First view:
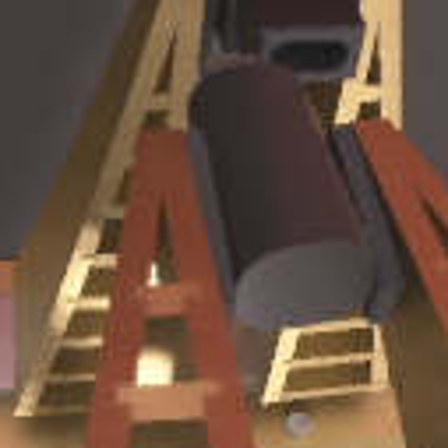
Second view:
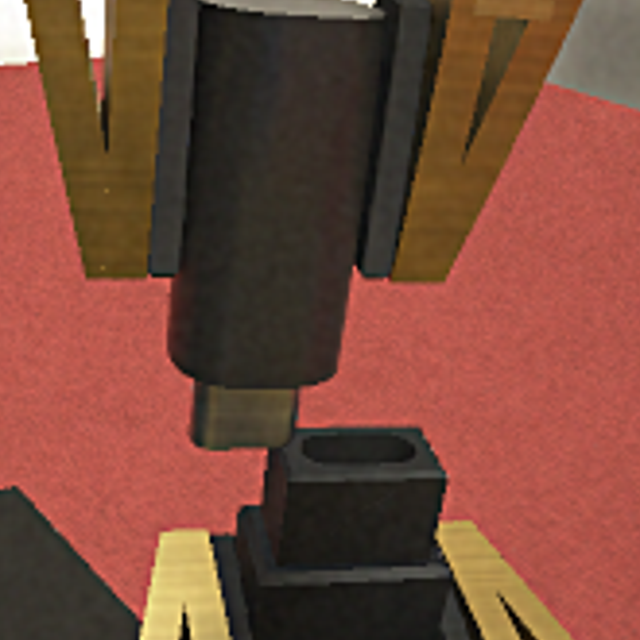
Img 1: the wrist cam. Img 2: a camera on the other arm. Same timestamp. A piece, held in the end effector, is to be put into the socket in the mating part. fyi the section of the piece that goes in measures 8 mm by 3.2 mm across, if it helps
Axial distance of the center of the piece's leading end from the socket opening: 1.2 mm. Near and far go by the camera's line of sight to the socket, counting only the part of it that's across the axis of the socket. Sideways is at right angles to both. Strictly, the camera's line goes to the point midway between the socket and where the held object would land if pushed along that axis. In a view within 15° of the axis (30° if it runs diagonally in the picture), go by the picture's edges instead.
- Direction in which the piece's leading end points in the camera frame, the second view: [-0.06, 0.91, 0.40]
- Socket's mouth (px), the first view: (309, 56)
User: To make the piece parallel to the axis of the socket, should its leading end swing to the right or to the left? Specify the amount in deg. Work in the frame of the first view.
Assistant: Right, 1 deg
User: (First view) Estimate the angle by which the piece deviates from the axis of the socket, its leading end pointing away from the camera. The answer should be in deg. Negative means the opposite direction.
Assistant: 0
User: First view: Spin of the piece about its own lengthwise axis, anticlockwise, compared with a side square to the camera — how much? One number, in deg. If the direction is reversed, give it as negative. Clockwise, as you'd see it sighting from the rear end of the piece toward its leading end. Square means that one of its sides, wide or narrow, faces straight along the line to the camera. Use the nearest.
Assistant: -17
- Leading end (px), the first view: (230, 67)
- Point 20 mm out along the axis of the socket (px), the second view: (394, 198)
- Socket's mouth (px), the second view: (358, 448)
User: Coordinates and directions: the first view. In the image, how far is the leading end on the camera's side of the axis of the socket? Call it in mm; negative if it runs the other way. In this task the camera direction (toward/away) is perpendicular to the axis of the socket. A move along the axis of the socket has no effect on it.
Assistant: +4
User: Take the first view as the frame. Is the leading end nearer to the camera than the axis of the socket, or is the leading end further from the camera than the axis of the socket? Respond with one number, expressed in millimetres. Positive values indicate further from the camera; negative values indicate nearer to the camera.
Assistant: -4
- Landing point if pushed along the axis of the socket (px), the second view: (240, 452)
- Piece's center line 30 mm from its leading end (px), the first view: (301, 270)
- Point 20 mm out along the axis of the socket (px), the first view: (361, 176)
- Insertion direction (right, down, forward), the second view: [-0.04, 0.91, 0.40]
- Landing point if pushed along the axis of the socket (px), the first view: (228, 60)
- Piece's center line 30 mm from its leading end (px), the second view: (286, 31)
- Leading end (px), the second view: (241, 438)
